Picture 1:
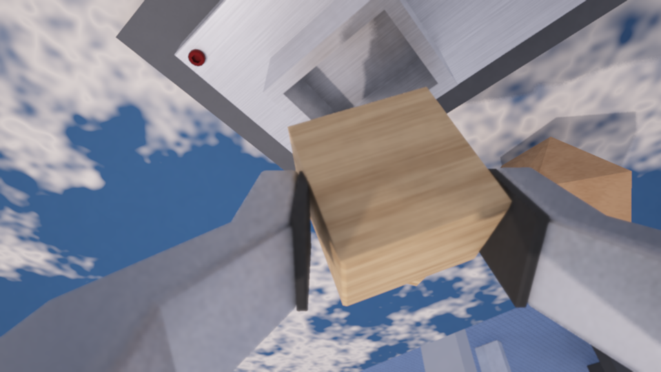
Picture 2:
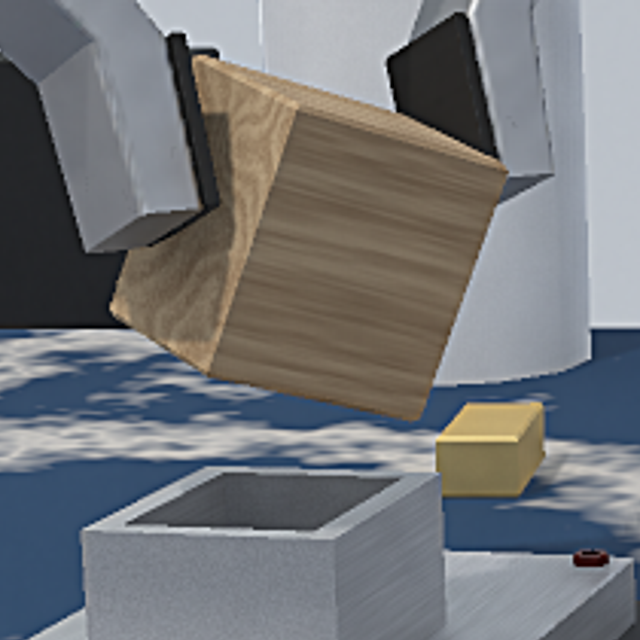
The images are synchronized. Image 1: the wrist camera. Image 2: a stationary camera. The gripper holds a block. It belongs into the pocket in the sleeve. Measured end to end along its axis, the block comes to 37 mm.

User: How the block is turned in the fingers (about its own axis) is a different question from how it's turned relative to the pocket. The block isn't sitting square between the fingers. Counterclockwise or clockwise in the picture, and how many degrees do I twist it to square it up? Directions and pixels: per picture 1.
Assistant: Clockwise, 3°
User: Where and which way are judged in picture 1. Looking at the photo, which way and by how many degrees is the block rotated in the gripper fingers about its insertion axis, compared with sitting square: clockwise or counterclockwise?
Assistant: counterclockwise, 3°
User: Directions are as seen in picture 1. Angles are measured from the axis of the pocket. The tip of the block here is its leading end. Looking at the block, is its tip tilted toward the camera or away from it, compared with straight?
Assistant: toward
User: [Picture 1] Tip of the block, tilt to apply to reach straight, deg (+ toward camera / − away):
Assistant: -14°
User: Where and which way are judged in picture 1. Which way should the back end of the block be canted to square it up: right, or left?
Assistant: It should be canted left.
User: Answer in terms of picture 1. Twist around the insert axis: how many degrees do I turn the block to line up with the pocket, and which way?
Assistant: 36°, counterclockwise
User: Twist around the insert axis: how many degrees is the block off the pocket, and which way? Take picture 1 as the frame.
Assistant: 36°, clockwise
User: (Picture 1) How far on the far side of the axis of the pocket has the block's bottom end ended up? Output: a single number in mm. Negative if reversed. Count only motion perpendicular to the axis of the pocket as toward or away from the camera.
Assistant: 4.3
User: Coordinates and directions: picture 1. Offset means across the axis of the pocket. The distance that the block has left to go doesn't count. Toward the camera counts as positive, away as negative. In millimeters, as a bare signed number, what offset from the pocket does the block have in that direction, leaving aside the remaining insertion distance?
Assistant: -4.3
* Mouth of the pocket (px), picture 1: [360, 88]
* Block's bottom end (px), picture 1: [356, 140]
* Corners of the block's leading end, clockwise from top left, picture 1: [290, 125], [421, 88], [408, 151], [301, 185]
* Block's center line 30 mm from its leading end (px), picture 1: [406, 234]
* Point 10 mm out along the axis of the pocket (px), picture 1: [362, 106]
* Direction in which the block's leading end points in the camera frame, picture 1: [-0.33, -0.77, 0.54]
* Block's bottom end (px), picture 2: [263, 369]
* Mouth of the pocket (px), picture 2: [266, 500]
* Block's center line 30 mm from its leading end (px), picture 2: [336, 158]
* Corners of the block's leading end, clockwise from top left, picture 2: [115, 317], [314, 363], [410, 421], [207, 377]
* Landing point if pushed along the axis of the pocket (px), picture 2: [270, 507]
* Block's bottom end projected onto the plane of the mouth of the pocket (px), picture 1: [352, 102]
